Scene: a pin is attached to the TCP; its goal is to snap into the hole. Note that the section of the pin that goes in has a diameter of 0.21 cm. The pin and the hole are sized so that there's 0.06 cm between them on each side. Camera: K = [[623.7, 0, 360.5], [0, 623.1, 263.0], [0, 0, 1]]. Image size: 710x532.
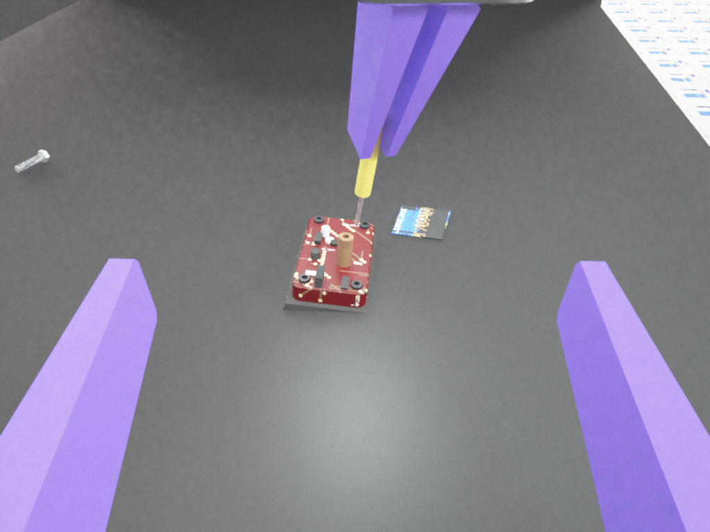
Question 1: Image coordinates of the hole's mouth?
(346, 236)

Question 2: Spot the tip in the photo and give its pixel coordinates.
(355, 227)

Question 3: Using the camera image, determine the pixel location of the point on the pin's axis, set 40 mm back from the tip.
(367, 165)

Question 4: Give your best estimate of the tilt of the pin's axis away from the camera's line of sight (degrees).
45.7°

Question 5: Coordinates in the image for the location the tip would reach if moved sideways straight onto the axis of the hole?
(346, 233)

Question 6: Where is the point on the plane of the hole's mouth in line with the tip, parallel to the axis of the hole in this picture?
(355, 230)

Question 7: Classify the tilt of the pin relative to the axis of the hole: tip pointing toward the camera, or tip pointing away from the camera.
Away

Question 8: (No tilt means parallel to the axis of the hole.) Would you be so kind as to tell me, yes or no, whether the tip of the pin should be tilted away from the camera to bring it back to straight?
No

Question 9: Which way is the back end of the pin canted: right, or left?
It's canted right.

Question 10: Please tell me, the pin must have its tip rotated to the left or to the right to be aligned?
To the right.

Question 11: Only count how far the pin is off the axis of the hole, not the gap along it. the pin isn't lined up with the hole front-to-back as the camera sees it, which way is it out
back, away from the camera

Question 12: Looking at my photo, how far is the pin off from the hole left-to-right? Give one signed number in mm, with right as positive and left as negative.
+4.5 mm

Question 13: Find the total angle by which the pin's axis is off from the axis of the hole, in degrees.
11.9°
